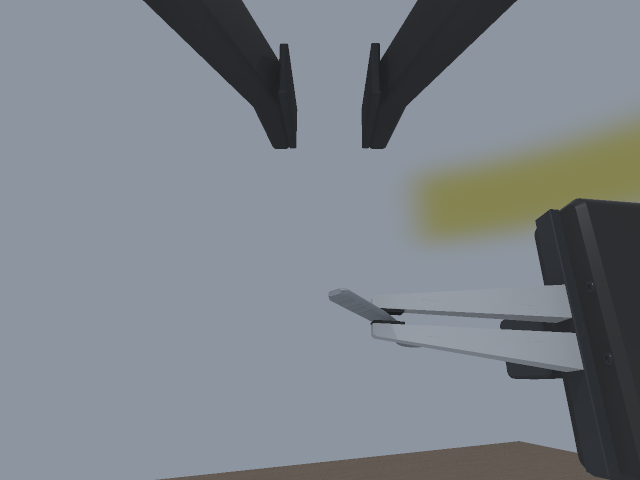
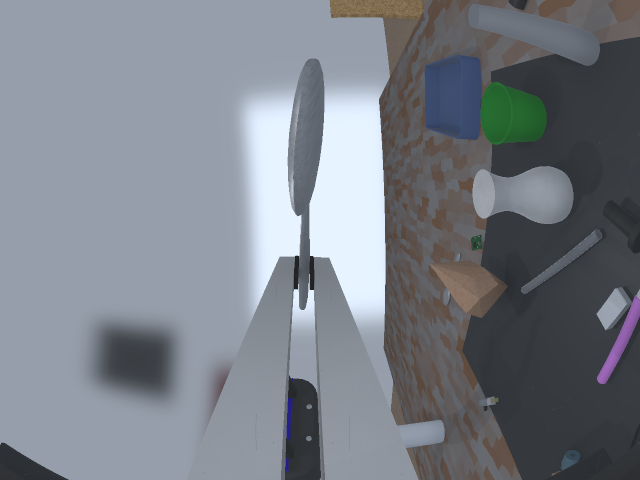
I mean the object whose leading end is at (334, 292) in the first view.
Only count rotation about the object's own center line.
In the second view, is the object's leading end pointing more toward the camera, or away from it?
away
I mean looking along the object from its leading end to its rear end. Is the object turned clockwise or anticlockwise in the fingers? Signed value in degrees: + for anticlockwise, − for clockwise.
10
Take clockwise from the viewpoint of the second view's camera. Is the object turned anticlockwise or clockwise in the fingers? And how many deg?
clockwise, 10°
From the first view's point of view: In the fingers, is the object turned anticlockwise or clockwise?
anticlockwise
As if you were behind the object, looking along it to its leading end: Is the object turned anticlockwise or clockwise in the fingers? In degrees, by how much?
clockwise, 10°
